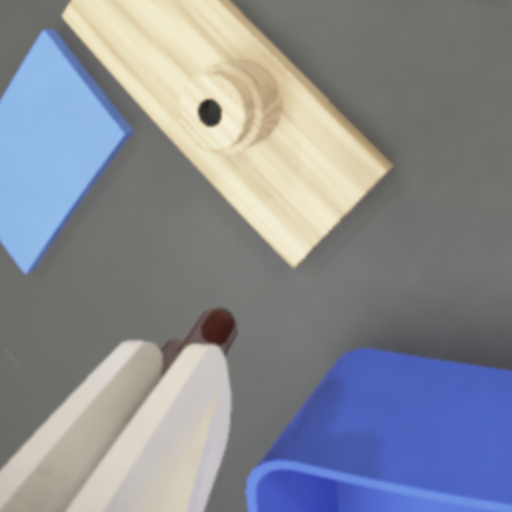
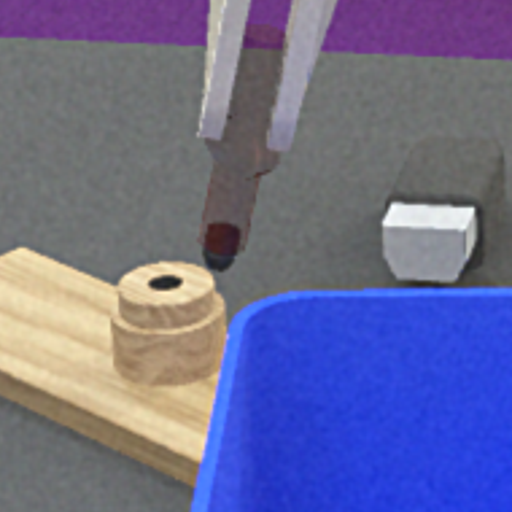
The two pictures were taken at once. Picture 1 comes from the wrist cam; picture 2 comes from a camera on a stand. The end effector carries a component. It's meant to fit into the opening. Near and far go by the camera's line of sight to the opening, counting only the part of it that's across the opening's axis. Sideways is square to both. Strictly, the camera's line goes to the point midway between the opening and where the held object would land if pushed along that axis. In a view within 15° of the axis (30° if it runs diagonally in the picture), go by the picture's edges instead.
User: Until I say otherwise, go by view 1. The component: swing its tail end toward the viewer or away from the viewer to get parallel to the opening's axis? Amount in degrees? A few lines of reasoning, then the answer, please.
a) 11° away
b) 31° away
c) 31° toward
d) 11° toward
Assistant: Leading end at x=224, y=317
10 mm back along its center line: x=212, y=336
If it were straight, that would be at x=202, y=335
The difference has a component of 6.5 px toward the viewer
At about 3.34 px/mm, that's 6.5 / 3.34 = 1.9 mm
Its tail end leans asin(1.9 / 10) = 11° that way, so its leading end points away from the viewer
Answer: a

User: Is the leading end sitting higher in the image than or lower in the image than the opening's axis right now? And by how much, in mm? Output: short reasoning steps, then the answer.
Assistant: Leading end at x=224, y=317, opening at x=209, y=112
Gap along the axis ≈ 25.3 mm
Pushed straight in, it lands at x=269, y=278
Its miss has a component of 174.8 px toward the bottom of the picture
Scale that way ≈ 3.82 px/mm
Offset = 174.8 / 3.82 = 45.8 mm
Answer: 45.8 mm lower

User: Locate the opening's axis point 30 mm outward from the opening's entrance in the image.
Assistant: x=141, y=134

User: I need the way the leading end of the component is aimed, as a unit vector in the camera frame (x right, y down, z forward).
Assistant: [0.00, -0.29, 0.96]

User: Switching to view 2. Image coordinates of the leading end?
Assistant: x=217, y=265

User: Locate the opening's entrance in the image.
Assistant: x=165, y=282

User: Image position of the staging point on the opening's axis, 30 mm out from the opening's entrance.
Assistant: x=157, y=154

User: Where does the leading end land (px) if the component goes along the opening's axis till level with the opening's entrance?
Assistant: x=223, y=379

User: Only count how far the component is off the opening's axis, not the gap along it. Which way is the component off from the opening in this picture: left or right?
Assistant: right

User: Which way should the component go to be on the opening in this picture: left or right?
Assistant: left
